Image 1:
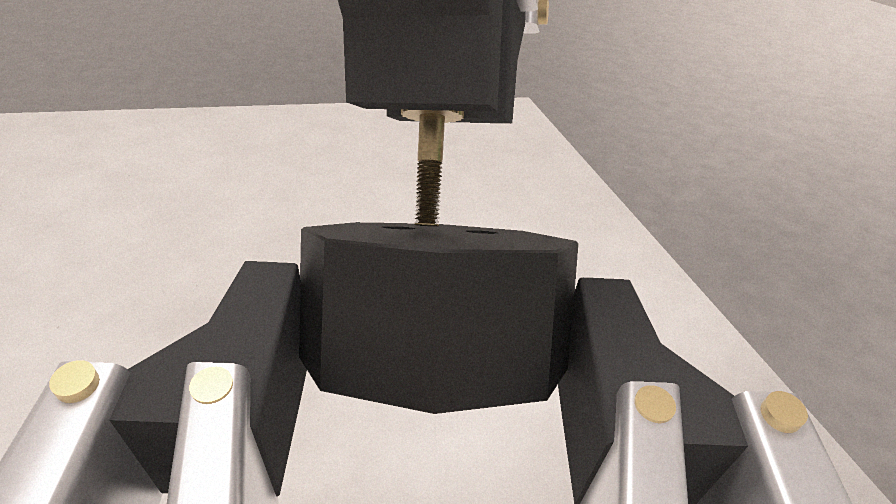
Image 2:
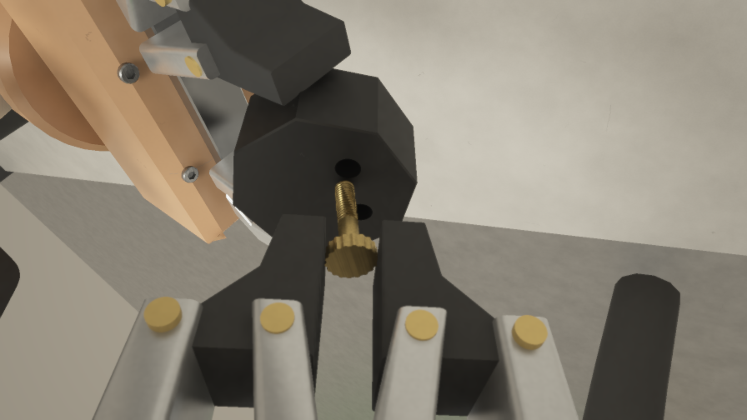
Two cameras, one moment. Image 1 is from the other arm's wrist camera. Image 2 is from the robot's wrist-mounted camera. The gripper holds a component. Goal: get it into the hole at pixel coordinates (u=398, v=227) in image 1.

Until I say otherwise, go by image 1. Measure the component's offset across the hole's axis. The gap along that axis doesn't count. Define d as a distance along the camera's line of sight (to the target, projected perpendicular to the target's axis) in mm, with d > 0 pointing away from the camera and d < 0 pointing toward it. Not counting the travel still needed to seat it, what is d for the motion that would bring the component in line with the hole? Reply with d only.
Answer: 1.8
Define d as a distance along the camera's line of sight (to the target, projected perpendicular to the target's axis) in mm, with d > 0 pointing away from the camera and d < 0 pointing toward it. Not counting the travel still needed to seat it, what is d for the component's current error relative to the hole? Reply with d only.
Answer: -1.8
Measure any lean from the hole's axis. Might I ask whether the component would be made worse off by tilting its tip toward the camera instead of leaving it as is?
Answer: Yes
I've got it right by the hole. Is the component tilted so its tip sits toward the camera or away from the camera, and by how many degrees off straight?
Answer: Tip toward the camera, 7°
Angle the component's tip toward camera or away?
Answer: away
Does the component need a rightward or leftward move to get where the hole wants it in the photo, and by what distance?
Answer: Leftward, 4.3 mm
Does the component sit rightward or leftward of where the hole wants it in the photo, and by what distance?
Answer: Rightward, 4.3 mm
